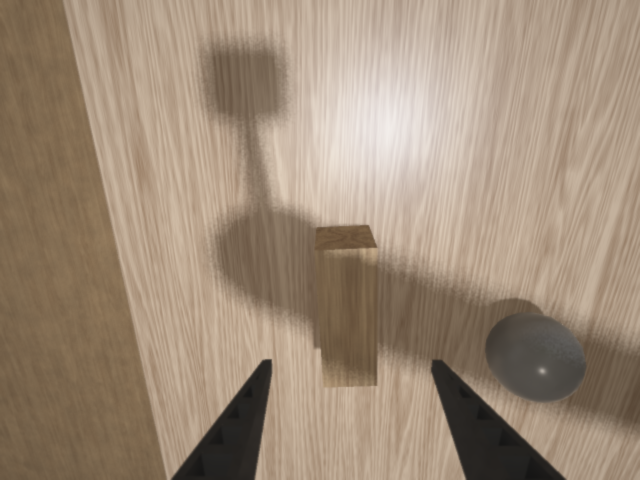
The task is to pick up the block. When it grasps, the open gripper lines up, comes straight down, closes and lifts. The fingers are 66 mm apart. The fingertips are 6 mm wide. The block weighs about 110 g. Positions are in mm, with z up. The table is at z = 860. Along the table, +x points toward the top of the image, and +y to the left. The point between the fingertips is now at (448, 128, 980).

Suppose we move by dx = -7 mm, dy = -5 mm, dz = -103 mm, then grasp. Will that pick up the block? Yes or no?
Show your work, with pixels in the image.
Open fingertips: (301, 272) and (396, 272)
Their height above the table: 17 mm
Way in: clear.
The fingers overlap it by 28 mm from their tips.
Width at the pads: 37 mm
Once gripped, the pads press on it head-on.
Weight: about 110 g
Center of mass: (346, 305), 23 mm horizontally from the middle of where it's gripped
The pads can hold that.
Answer: Yes

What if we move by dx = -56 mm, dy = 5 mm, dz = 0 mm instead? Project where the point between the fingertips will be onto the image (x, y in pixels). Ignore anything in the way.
(338, 462)

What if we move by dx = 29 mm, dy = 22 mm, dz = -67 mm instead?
(307, 241)
